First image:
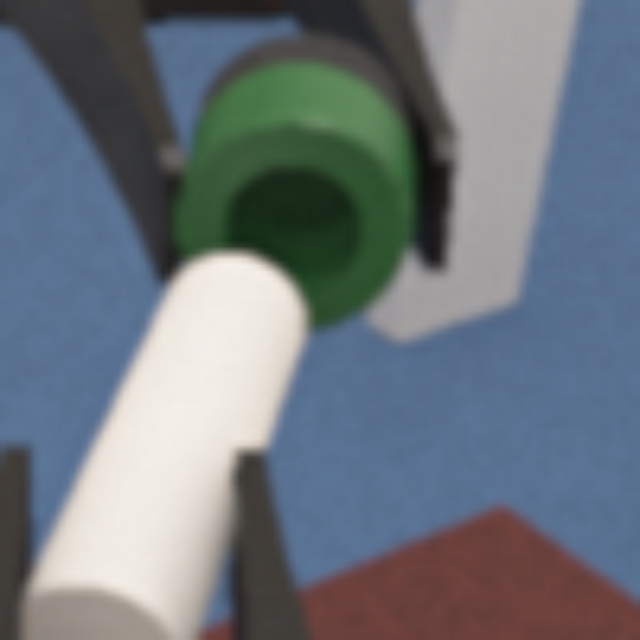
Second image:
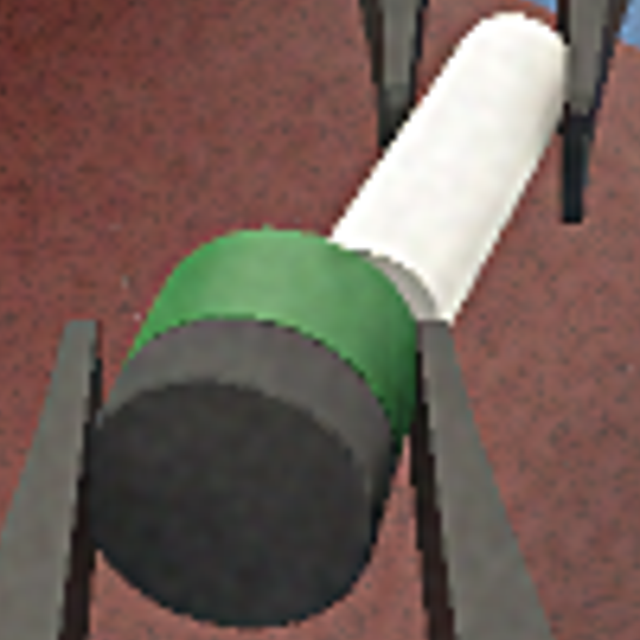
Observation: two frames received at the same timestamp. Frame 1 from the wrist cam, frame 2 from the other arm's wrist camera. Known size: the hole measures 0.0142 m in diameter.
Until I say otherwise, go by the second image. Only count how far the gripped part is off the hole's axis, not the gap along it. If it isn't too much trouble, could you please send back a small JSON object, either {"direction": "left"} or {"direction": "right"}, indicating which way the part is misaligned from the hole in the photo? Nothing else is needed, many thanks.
{"direction": "right"}
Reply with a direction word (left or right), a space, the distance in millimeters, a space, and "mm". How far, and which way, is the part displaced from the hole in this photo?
right 5.7 mm
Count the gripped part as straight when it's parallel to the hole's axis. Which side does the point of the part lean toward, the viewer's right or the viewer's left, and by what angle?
The viewer's left, 7°
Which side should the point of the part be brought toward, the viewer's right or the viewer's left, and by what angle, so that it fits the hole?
The viewer's right, 7°
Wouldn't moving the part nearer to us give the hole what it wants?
Yes
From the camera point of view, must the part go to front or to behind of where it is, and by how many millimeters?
To front, 2.3 mm
